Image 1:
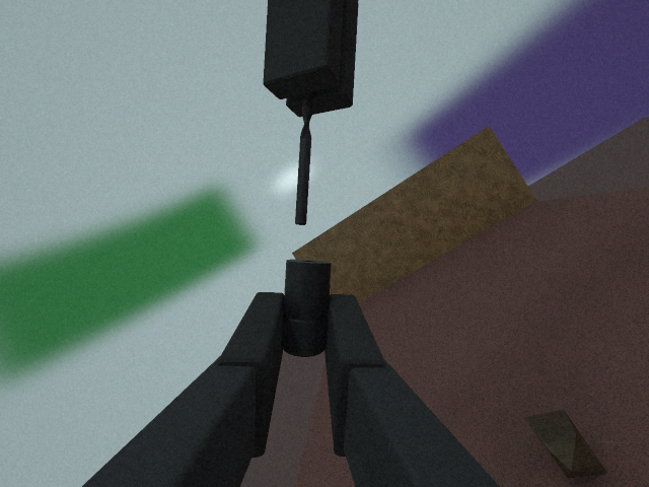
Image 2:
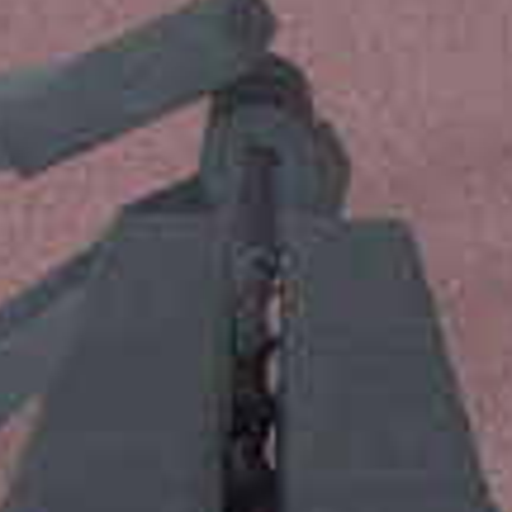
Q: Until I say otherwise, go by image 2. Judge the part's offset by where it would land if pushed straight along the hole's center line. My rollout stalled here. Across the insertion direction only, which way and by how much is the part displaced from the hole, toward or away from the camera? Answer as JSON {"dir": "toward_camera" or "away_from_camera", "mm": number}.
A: {"dir": "toward_camera", "mm": 3.8}
